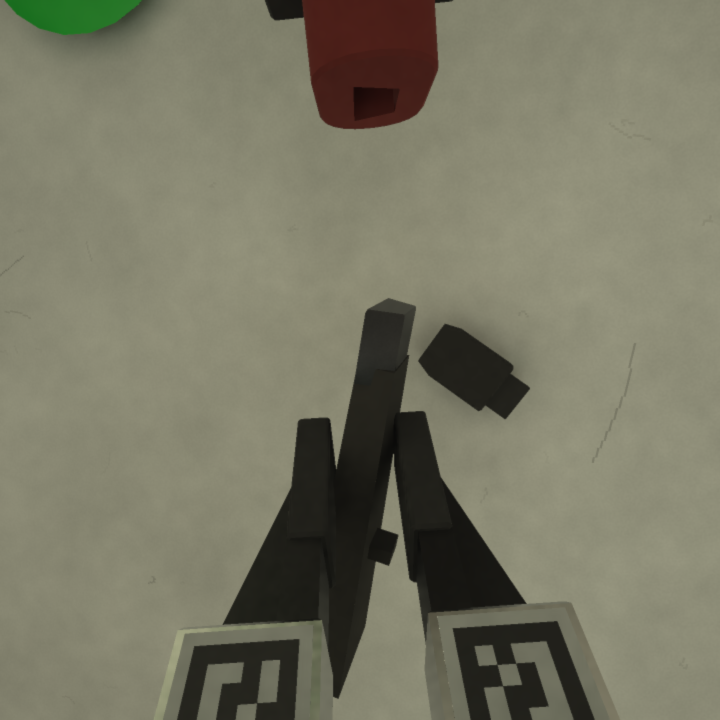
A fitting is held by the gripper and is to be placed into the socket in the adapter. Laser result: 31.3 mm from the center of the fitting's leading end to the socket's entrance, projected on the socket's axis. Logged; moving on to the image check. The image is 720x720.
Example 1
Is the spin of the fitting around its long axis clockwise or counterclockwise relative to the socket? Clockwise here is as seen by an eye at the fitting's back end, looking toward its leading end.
counterclockwise
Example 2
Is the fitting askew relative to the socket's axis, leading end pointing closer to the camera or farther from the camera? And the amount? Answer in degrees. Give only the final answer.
closer, 6°
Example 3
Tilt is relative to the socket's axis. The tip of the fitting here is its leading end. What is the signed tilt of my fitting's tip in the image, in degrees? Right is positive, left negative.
15°
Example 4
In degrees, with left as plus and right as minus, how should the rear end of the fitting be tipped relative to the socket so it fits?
-15°
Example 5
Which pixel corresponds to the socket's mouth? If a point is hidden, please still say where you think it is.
[375, 103]
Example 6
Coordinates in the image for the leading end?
[394, 306]
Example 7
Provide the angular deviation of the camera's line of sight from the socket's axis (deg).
73°
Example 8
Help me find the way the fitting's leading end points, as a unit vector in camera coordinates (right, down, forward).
[0.15, -0.94, -0.31]
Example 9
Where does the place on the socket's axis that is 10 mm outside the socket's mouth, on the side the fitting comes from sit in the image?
[381, 172]
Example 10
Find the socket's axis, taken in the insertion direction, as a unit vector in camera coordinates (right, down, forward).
[-0.10, -0.98, -0.20]
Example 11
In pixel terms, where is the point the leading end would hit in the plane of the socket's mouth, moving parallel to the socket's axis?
[377, 103]
